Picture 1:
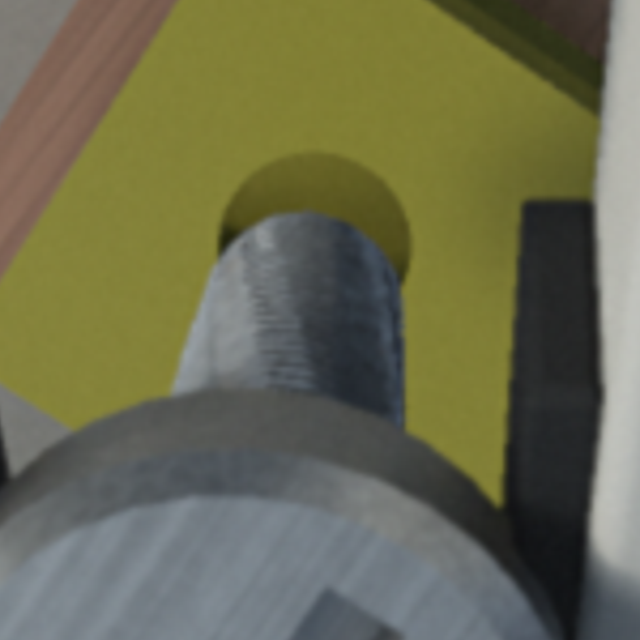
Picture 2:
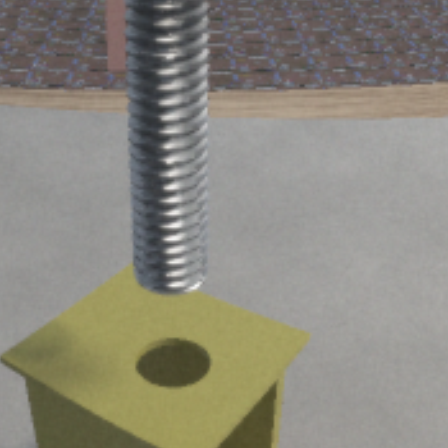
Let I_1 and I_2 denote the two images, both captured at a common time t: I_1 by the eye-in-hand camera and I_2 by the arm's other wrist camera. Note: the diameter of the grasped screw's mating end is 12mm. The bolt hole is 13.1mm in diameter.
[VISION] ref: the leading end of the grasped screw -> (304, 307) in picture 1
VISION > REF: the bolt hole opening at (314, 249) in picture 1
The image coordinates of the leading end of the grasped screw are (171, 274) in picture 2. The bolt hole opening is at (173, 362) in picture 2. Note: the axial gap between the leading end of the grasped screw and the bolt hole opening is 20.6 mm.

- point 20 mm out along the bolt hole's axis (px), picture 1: (304, 313)
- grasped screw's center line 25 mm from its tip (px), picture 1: (289, 406)
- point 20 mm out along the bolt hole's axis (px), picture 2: (171, 275)
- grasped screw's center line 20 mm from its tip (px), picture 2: (168, 170)
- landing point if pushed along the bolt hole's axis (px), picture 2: (172, 364)
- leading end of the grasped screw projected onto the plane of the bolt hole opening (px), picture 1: (314, 241)

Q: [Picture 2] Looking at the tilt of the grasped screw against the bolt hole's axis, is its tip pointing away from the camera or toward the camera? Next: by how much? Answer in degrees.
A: 1° away
